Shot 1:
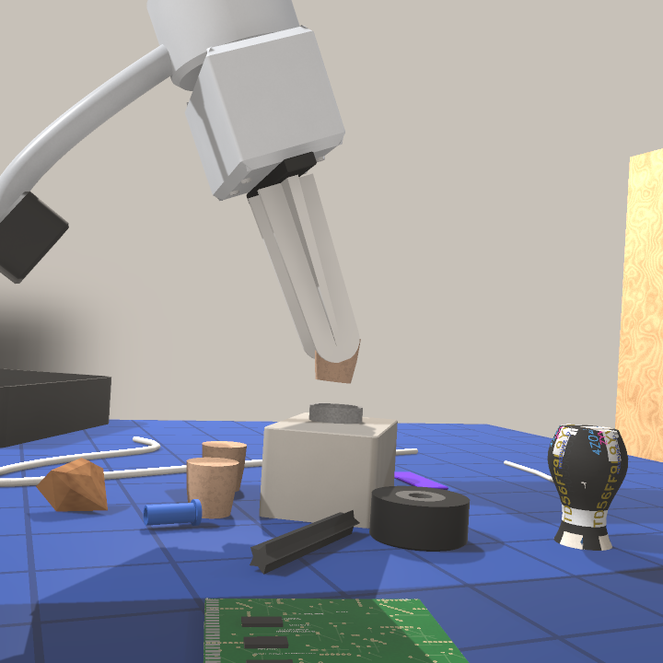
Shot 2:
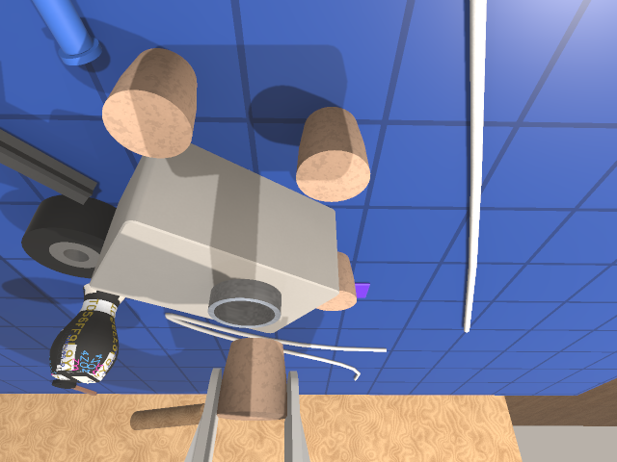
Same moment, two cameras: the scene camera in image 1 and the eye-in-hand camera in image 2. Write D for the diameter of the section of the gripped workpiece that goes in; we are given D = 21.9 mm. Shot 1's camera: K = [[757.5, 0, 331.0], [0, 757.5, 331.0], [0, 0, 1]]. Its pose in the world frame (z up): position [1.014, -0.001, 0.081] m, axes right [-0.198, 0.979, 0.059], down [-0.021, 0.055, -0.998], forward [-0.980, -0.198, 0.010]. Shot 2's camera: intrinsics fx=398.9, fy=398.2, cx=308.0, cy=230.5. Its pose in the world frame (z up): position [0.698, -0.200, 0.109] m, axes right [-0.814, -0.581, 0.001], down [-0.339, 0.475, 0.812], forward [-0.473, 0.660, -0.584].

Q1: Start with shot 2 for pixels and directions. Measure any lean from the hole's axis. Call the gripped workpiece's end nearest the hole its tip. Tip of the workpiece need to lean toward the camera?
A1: No
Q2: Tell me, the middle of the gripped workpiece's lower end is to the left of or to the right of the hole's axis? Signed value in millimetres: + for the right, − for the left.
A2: 5
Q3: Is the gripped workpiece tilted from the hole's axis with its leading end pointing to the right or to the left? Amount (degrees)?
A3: 0°
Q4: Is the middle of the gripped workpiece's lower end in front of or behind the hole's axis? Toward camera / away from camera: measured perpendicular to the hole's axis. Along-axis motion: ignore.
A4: in front
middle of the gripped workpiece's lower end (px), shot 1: x=333, y=381
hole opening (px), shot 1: x=336, y=405
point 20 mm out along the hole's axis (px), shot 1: x=338, y=366
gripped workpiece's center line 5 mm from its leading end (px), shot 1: x=334, y=371
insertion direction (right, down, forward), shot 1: [-0.06, 1.00, -0.01]
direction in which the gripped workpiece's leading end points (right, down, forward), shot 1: [-0.12, 0.99, -0.03]
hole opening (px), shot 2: x=244, y=314
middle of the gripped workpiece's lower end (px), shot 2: x=257, y=345
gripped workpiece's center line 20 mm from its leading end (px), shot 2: x=252, y=405
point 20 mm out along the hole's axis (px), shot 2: x=239, y=368
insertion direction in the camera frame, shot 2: [0.00, -0.81, 0.58]
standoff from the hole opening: 12 mm
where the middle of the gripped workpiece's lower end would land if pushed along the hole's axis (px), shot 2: x=259, y=313
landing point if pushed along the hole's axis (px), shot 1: x=331, y=404
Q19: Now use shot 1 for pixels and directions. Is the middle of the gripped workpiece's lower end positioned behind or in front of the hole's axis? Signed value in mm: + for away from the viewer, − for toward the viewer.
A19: 5
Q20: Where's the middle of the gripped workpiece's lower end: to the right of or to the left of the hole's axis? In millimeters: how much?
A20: left, 2 mm
